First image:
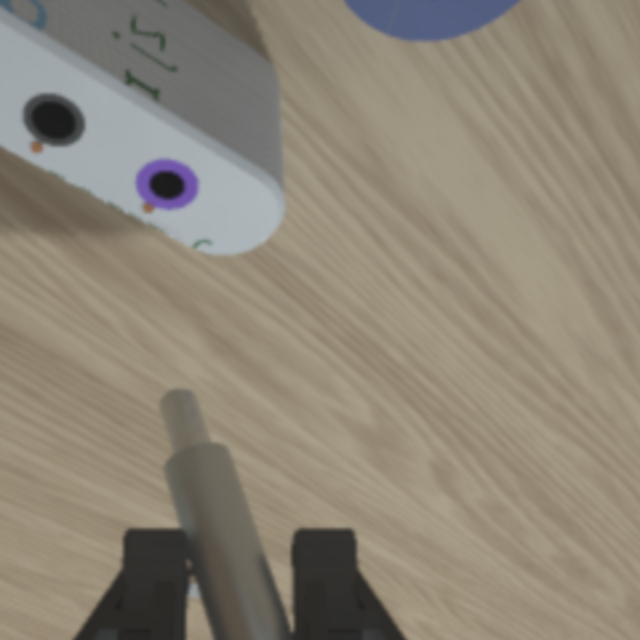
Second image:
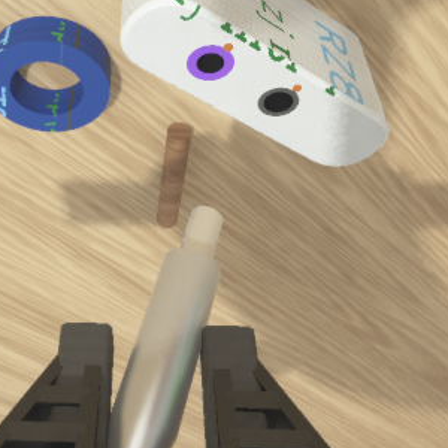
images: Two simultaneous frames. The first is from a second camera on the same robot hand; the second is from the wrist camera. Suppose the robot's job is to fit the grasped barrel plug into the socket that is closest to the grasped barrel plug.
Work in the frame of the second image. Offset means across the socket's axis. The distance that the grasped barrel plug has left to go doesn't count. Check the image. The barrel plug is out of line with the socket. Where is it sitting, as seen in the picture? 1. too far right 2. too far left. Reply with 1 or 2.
2
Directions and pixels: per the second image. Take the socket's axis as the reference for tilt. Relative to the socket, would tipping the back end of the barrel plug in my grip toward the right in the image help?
Yes
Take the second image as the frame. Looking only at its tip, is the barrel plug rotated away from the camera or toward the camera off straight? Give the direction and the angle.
Away from the camera, 3.5°
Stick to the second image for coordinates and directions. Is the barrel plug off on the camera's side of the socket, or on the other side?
the camera's side
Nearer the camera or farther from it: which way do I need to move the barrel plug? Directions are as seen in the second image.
Farther from it.
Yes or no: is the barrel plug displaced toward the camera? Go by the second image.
Yes
